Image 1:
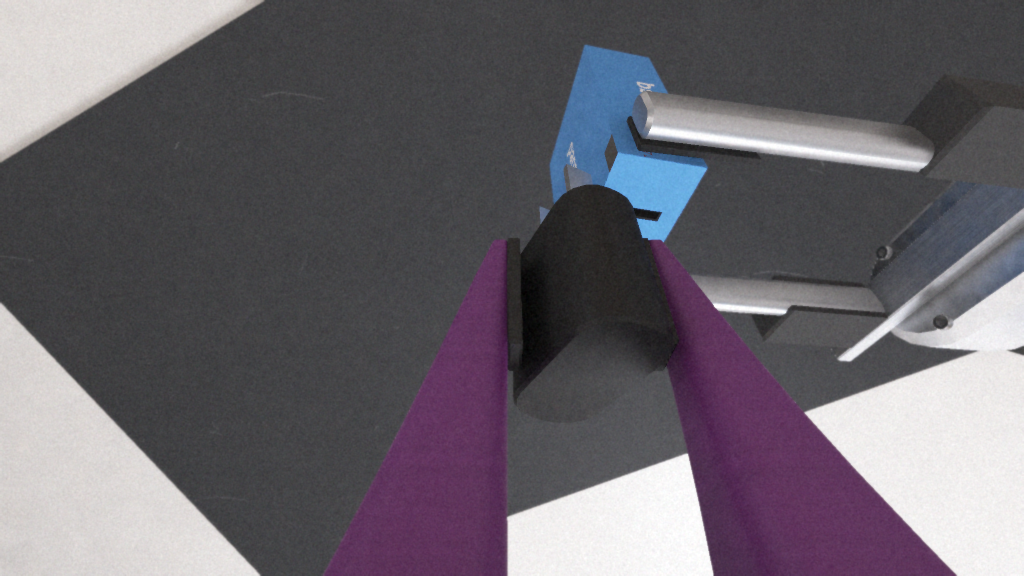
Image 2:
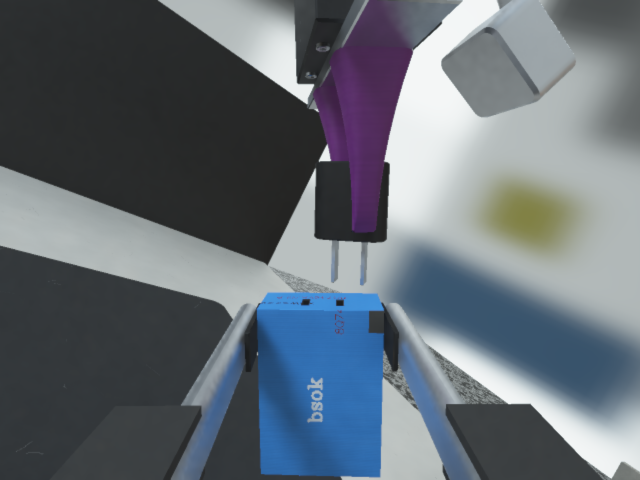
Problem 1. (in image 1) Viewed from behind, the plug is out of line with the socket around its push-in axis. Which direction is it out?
Clockwise

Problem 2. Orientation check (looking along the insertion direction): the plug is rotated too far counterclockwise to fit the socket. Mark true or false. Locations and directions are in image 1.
False

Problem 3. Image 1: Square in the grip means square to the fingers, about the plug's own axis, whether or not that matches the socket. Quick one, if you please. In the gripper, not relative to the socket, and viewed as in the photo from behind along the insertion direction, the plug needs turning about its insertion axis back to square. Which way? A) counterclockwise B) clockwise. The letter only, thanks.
A

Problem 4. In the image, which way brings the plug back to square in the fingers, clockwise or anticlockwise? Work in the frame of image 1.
anticlockwise

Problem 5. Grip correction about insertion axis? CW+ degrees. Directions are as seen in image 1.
-25°

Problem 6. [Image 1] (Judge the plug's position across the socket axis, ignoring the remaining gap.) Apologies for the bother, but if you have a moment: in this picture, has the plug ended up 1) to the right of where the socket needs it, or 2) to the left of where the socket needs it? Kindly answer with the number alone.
2

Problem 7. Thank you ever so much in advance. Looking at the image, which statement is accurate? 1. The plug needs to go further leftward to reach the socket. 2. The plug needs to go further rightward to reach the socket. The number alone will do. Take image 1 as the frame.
2

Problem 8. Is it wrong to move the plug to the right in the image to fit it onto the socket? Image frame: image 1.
No

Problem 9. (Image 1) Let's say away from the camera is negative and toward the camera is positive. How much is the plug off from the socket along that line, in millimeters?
+20.0 mm

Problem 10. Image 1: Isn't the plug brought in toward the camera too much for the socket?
Yes

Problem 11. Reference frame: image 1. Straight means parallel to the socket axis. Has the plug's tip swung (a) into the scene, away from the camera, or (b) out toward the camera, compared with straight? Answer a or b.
a

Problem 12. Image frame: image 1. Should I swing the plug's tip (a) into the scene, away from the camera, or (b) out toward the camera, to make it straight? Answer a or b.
b
